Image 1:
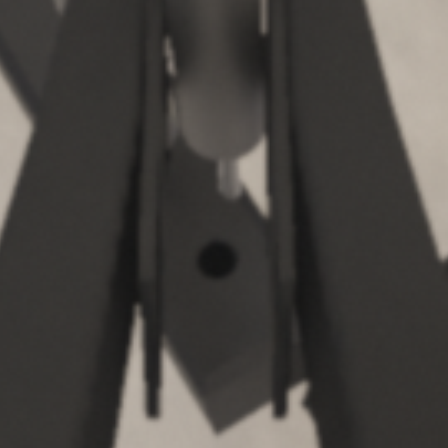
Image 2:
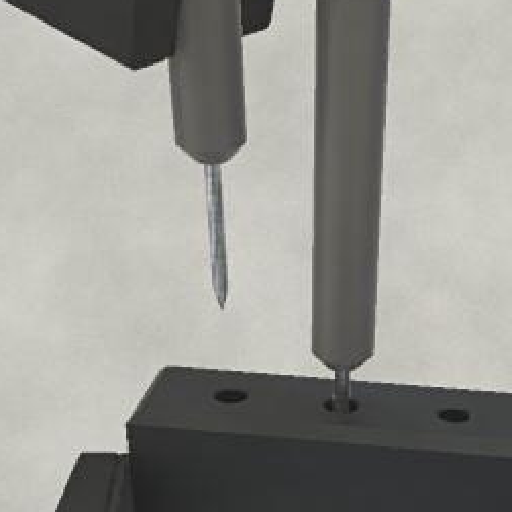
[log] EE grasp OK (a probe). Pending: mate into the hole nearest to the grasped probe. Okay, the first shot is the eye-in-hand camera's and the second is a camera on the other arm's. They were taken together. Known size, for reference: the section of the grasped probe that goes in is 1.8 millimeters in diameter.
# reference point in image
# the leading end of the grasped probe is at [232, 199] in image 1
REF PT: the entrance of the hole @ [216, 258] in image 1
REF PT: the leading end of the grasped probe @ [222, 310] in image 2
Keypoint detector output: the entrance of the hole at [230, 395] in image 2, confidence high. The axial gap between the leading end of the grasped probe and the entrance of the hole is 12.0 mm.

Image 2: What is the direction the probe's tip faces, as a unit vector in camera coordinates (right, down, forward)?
[0.00, 0.83, 0.56]
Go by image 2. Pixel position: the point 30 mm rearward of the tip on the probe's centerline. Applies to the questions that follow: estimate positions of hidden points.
[202, 21]
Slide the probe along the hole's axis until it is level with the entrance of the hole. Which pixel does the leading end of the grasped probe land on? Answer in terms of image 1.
[241, 242]
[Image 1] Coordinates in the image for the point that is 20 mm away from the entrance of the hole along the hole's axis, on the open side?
[196, 185]
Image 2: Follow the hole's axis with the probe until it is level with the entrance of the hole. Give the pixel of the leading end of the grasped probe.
[225, 406]
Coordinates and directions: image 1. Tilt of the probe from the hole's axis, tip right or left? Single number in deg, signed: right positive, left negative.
-3
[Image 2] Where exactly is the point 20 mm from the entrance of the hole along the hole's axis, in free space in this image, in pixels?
[225, 231]
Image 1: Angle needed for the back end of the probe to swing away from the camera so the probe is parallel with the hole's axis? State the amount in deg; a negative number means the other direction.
1
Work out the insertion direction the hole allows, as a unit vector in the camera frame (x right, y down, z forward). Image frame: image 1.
[0.08, 0.47, 0.88]
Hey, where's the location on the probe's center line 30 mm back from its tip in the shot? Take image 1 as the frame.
[219, 63]
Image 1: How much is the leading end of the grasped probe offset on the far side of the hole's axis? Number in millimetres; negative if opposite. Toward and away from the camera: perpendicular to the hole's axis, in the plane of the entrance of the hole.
1
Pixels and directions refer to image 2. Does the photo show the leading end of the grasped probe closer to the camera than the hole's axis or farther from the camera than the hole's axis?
Closer
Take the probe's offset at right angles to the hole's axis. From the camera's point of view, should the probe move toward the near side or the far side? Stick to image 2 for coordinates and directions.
Toward the far side.
